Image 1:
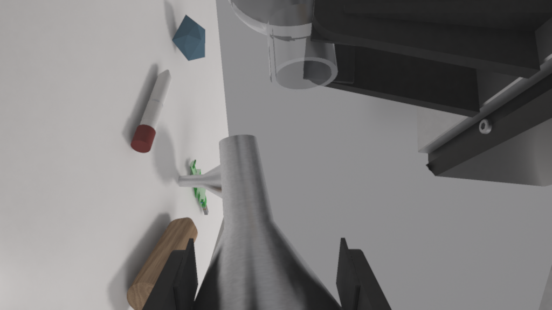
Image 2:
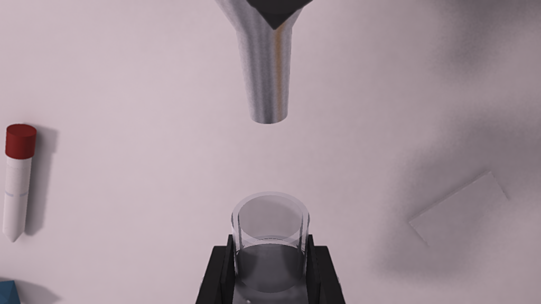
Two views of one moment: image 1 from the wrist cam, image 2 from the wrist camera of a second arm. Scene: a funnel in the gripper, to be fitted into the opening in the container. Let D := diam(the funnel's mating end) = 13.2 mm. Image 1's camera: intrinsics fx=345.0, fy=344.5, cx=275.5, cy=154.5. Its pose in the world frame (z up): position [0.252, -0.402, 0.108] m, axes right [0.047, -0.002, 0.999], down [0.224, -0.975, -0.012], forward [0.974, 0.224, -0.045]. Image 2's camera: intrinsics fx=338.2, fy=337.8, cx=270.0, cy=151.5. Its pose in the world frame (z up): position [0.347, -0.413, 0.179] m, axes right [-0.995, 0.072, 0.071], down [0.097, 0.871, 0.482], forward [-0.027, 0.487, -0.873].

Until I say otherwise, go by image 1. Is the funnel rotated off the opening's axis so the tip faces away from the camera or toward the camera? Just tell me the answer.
Toward

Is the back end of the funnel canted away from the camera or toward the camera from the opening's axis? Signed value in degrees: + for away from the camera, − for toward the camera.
+3

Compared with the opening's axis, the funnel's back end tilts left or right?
Right
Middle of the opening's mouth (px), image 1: (303, 76)
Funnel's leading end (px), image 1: (237, 140)
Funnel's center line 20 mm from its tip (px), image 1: (247, 212)
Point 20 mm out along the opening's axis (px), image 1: (310, 139)
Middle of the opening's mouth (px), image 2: (270, 216)
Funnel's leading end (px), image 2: (268, 113)
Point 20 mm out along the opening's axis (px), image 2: (270, 149)
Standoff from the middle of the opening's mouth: 19.1 mm
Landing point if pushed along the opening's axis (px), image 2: (268, 170)
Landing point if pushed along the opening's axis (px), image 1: (235, 80)

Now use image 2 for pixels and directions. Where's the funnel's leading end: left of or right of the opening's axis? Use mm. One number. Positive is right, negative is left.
-0.5

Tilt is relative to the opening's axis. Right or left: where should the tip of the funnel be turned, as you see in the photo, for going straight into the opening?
left
